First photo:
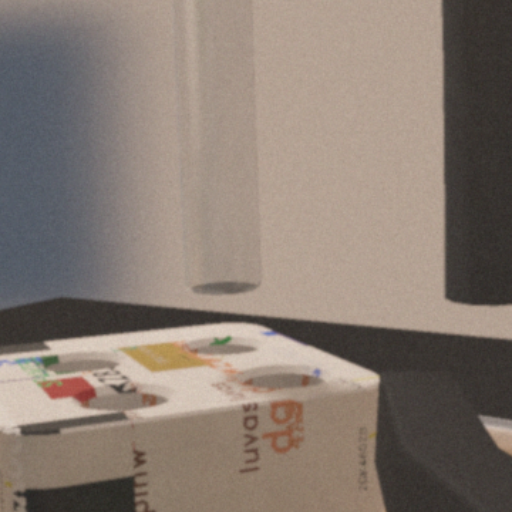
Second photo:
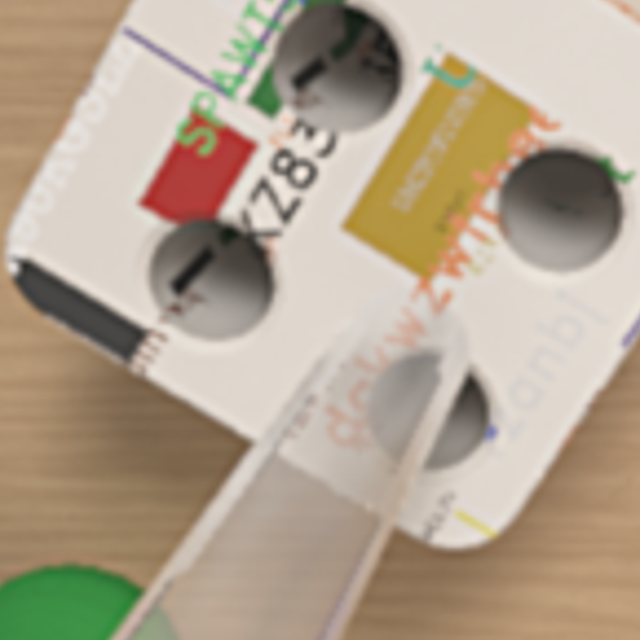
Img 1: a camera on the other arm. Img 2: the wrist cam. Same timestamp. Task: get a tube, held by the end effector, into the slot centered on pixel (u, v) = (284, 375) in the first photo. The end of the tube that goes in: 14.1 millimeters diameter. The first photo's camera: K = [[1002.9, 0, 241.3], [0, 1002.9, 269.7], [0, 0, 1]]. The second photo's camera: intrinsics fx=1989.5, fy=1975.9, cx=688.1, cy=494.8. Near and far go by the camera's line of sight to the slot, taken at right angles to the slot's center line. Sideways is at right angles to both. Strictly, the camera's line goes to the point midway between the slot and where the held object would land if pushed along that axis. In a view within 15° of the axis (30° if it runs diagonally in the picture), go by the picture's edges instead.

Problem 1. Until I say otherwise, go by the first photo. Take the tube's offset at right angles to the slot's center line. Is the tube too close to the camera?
No.
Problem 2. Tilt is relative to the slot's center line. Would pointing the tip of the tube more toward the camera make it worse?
No
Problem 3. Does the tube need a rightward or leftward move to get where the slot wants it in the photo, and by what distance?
Rightward, 10.5 mm
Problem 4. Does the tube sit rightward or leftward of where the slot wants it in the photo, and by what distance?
Leftward, 10.5 mm
